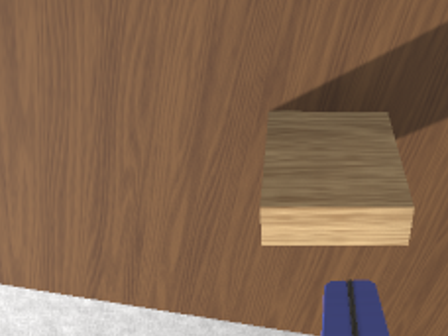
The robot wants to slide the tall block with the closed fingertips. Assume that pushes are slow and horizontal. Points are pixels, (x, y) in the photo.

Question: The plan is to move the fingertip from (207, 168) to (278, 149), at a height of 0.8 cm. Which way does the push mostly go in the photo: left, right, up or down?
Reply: right

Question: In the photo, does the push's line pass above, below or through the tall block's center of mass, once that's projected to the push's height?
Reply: Through it

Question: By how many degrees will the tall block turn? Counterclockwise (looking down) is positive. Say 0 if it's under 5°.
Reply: 0
